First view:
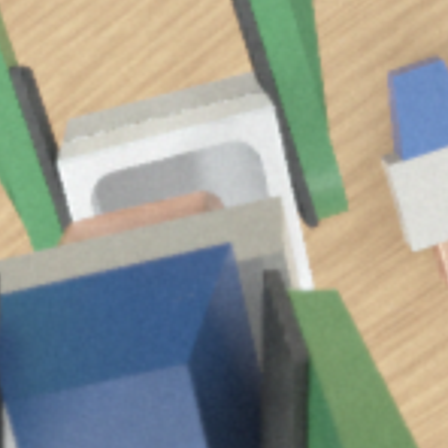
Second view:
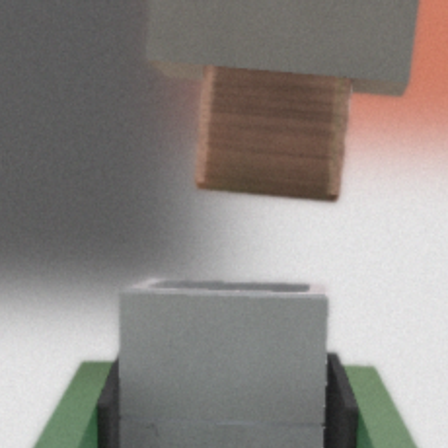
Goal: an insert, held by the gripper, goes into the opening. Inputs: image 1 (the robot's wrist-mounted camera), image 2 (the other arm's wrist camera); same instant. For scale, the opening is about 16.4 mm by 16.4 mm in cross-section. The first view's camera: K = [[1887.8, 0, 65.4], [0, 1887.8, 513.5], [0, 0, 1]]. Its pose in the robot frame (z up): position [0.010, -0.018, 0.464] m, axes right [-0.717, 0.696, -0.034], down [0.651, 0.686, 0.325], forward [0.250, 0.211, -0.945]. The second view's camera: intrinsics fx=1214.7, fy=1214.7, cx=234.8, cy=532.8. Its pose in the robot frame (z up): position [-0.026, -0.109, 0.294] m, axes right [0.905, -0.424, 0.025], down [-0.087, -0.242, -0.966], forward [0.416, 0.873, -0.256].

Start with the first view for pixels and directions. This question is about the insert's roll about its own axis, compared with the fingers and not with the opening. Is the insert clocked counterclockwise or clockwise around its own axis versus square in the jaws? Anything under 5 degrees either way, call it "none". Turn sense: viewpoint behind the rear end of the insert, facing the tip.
counterclockwise
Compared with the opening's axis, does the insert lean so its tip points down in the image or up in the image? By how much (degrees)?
up, 1 degree
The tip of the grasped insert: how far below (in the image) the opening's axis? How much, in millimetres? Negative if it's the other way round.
+2.1
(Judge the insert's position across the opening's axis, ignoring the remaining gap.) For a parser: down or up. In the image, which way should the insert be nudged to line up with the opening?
up
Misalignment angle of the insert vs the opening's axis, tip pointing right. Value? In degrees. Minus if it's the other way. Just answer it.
+4
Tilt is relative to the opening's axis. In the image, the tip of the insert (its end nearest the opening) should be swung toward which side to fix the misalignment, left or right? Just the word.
left
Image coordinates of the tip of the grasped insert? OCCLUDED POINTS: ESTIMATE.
x=157, y=283
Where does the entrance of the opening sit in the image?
x=190, y=241
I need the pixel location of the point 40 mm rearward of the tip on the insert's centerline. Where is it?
x=128, y=412
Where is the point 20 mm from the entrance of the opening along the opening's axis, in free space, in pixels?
x=197, y=285
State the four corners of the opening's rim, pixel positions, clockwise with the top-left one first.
x=84, y=178, x=256, y=134, x=294, y=302, x=127, y=344
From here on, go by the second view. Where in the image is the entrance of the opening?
x=232, y=285
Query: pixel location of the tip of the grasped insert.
x=269, y=197
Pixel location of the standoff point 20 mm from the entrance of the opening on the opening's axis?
x=236, y=84
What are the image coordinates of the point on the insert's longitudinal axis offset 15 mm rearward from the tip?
x=283, y=44
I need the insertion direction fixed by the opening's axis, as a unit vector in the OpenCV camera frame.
[-0.03, 0.97, 0.26]
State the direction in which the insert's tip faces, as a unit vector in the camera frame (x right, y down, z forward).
[-0.09, 0.96, 0.26]
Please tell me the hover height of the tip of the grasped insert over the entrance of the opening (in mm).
9.1 mm
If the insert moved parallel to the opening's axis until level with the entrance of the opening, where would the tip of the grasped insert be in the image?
x=266, y=285
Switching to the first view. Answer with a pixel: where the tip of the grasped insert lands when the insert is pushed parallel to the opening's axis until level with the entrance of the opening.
x=156, y=263
